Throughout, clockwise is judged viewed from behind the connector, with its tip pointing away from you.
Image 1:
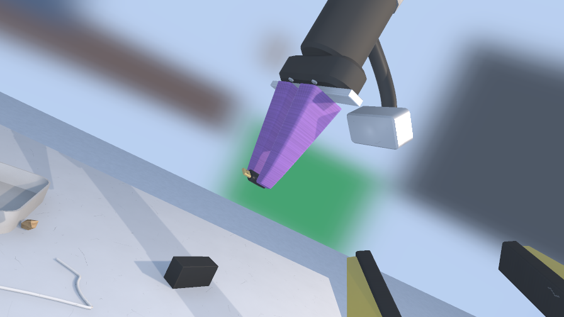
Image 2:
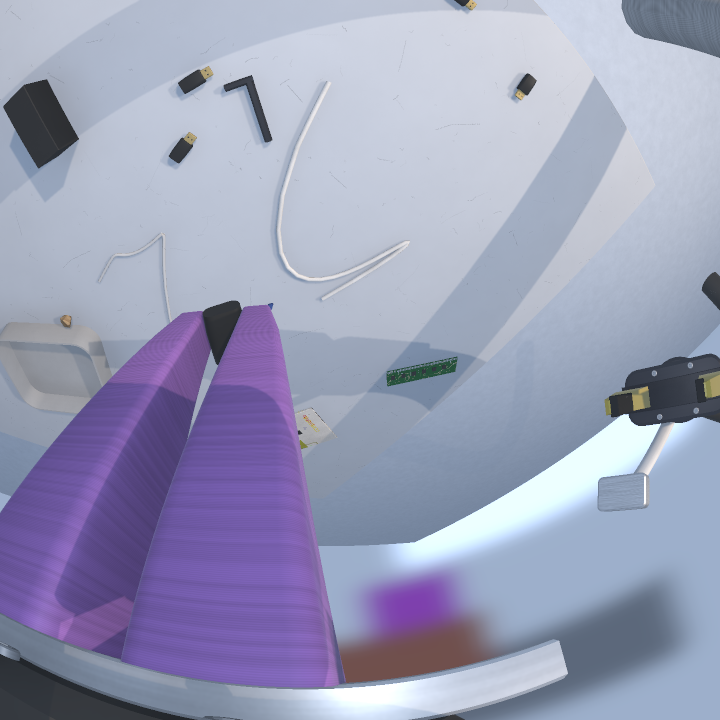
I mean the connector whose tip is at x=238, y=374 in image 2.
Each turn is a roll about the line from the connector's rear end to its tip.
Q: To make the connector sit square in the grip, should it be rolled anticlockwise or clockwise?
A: clockwise
